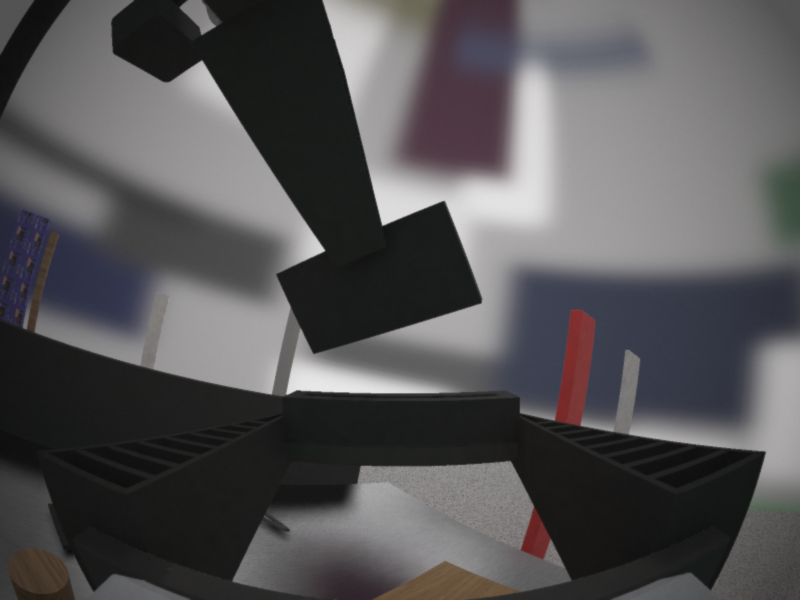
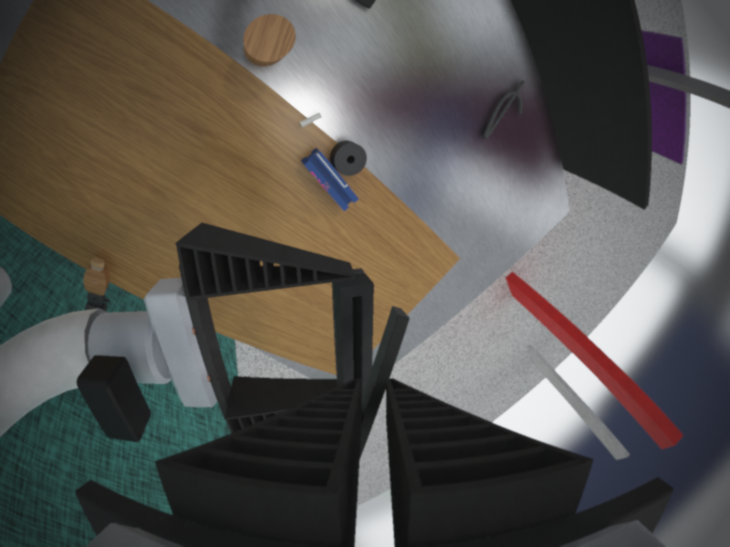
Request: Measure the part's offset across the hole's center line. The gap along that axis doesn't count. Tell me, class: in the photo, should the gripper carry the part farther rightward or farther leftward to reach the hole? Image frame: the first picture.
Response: It should carry it farther rightward.

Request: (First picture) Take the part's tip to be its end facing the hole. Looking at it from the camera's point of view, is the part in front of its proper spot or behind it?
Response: behind

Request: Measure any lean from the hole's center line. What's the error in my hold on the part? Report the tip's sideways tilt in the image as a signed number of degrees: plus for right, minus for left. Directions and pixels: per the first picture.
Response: 23°

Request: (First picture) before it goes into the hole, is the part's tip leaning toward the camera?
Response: no

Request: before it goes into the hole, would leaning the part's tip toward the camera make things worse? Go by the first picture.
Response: no
